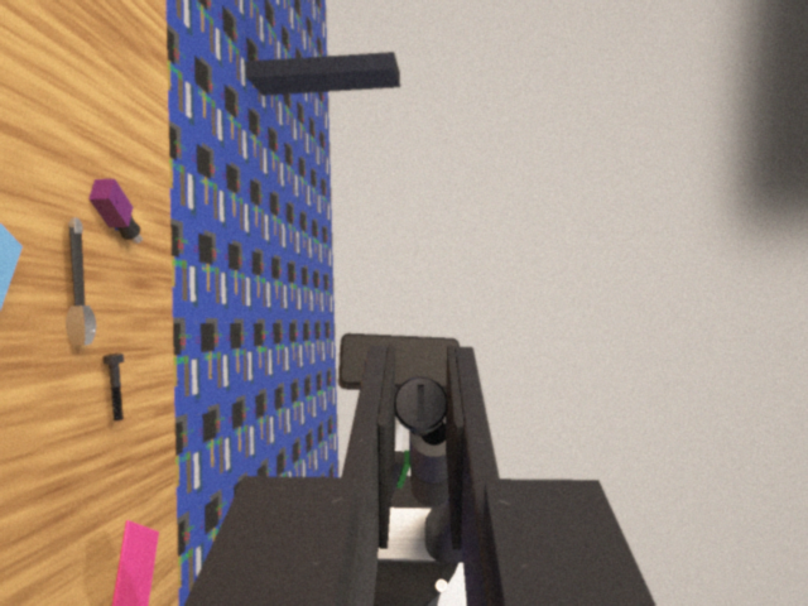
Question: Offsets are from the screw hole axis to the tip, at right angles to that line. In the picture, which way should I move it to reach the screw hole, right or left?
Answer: right
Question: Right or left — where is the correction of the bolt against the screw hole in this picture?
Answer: Right
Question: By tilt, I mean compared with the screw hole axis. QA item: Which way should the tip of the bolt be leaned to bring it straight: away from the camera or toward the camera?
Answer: The tip should be leaned 13.3° toward the camera.
